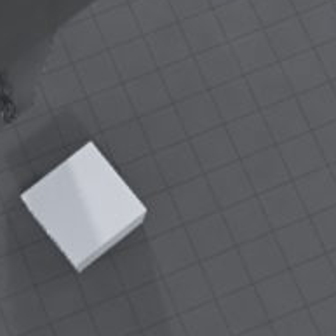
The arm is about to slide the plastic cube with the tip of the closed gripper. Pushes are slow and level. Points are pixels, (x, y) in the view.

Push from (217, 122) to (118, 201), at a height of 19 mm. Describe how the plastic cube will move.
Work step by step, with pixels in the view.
In the view, it goes mostly left.
The center of mass is at (84, 209). Projected to the push's height, it's at (83, 205).
The push's line passes below the center of mass.
Pushing left, below the center of mass, turns it clockwise.
Answer: It slides, and turns clockwise by about 15° (seen from above).
